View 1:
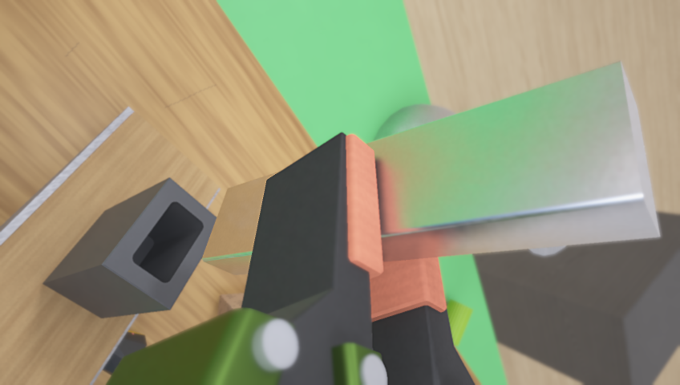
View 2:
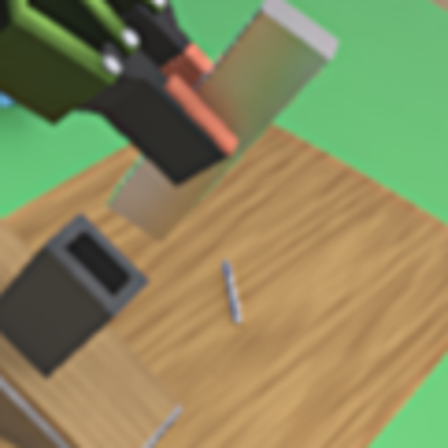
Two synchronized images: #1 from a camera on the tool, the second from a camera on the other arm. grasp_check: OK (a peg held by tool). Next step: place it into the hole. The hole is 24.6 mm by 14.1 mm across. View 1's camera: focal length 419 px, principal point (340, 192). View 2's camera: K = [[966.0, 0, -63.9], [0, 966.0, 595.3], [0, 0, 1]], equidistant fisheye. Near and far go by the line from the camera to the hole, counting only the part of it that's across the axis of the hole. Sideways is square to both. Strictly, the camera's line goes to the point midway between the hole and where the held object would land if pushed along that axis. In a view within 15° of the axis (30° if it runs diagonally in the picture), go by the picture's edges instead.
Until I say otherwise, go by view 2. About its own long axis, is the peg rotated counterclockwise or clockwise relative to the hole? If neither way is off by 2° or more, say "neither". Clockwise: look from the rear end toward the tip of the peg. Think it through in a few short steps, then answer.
Across its tip, its midline runs from (111, 195) to (167, 233)
Matched to the hole, that would run from (114, 191) to (164, 237)
So it's rolled about 13° counterclockwise
Answer: Counterclockwise
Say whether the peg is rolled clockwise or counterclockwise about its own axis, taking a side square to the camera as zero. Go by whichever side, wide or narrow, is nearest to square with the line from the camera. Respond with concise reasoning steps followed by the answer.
Across its tip, its midline runs from (111, 195) to (167, 233)
Square to the camera, that would run from (113, 192) to (165, 236)
So it's rolled about 8° counterclockwise
Answer: Counterclockwise
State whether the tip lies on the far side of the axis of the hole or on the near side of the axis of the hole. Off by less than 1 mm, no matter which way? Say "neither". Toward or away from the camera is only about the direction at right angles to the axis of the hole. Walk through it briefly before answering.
View 2: tip at (139, 214), hole at (98, 262)
View 1: tip at (232, 230), hole at (170, 240)
Let g be the gap along the axis, d the offset away from view 2's camera, and s the offset to the right in view 2
s ≈ -1.7 mm
In view 2 it looks 20.9 mm out along the axis: 0.69 g + 0.72 d = 20.9
In view 1 it looks 15.7 mm out along the axis: 0.48 g - 0.54 d + 0.69 s = 15.7
Solving: g = 32.6 mm, d = -2.2 mm
Answer: Near side
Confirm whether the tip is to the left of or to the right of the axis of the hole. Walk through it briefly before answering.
Tip at (139, 214), hole at (98, 262)
Gap along the axis ≈ 32.4 mm
Pushed straight in, it lands at (92, 262)
Its miss has a component of 4.7 px left
Scale that way ≈ 2.87 px/mm
Offset = 4.7 / 2.87 = 1.6 mm
Answer: Left
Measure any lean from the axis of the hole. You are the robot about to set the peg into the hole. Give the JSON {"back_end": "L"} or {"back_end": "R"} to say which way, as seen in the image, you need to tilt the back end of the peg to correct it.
{"back_end": "R"}
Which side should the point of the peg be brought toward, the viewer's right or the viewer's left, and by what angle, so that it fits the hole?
The viewer's left, 3°
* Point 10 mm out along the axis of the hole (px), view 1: (186, 235)
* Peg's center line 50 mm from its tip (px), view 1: (378, 200)
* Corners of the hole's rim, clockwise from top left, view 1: (174, 198), (205, 224), (167, 285), (129, 259)
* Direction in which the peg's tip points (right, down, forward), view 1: [-0.74, 0.18, 0.64]
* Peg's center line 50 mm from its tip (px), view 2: (218, 121)
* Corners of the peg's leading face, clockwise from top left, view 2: (117, 185), (172, 222), (162, 244), (105, 206)
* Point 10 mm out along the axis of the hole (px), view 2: (112, 248)
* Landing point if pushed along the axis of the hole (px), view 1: (173, 248)
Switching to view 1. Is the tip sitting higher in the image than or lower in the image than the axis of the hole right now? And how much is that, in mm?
Lower, 2.6 mm
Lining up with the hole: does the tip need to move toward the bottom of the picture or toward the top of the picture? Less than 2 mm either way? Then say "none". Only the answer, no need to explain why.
Up
